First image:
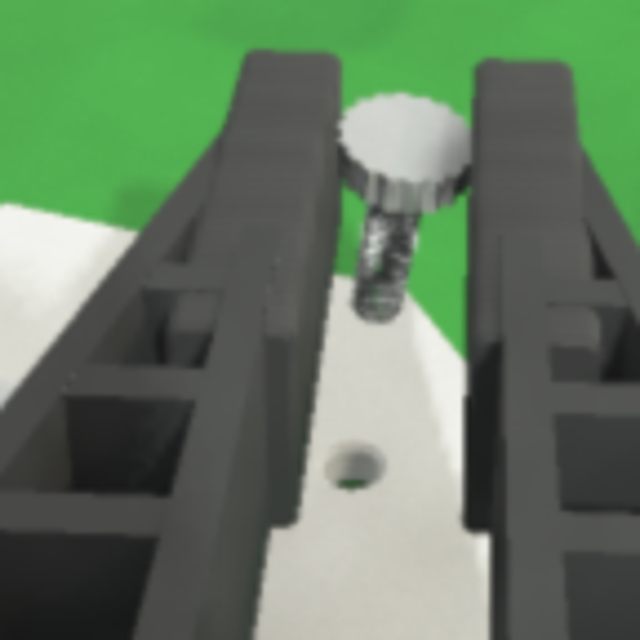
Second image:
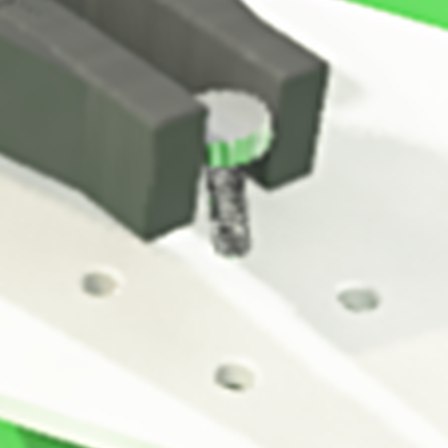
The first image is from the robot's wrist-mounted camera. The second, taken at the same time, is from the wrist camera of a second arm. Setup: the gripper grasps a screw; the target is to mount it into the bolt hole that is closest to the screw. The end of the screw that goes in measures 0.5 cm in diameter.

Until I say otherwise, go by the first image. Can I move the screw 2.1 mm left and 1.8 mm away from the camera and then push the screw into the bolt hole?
No. Tilt the screw's top 7.2 deg left and 8.1 deg away from the camera, pivoting on its lower end. Then make that move, and push it straight in.
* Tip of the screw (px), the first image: (375, 306)
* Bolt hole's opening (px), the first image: (351, 465)
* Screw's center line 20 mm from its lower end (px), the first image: (407, 141)
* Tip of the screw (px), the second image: (232, 250)
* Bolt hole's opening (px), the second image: (235, 373)
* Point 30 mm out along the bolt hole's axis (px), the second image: (262, 194)
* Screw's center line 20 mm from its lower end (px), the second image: (219, 119)
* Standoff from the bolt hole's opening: 21.0 mm
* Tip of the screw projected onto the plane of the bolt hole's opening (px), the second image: (215, 372)
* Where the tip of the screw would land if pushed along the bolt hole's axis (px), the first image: (373, 477)
